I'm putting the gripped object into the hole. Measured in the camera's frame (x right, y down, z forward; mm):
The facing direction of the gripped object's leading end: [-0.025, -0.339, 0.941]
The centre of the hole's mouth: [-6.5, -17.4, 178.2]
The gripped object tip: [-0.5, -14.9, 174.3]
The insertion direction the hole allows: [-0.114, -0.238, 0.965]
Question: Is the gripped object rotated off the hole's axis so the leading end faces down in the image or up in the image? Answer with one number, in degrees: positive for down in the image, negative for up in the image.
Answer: -6
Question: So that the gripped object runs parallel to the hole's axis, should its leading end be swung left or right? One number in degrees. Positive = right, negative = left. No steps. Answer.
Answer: -5
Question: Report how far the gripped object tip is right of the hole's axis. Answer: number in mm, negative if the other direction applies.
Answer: +6
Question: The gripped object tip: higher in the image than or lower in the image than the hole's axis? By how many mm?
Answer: Lower, 2 mm
